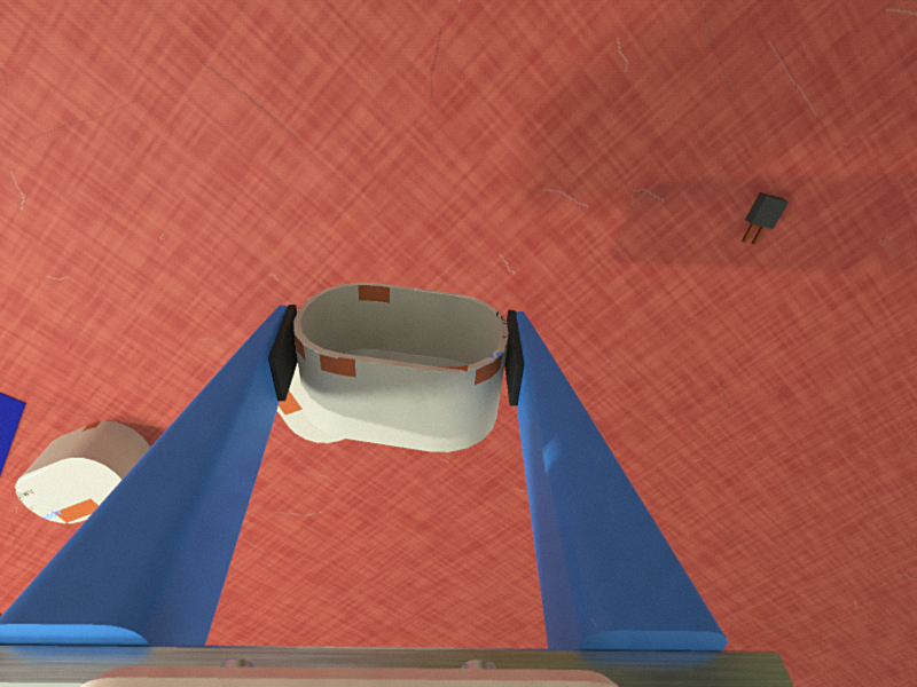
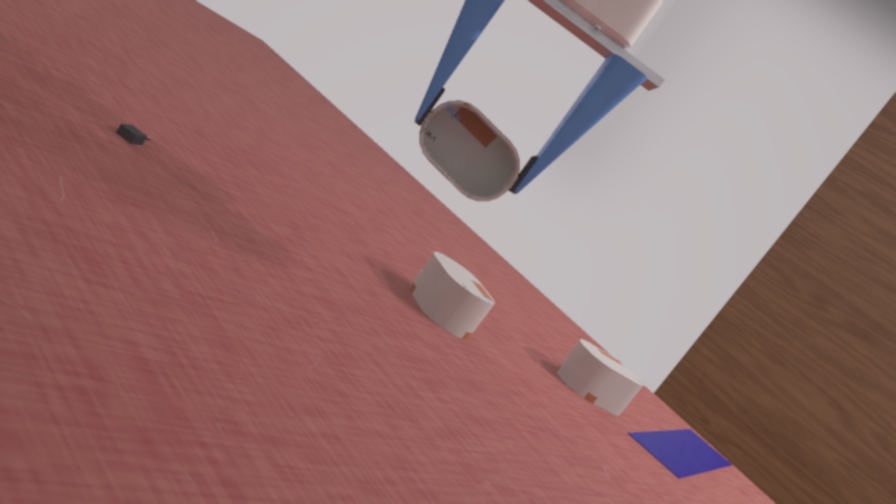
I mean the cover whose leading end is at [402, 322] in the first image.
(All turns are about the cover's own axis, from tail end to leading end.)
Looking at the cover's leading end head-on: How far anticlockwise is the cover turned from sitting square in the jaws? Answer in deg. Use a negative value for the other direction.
-9
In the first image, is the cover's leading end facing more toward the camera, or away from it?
Toward
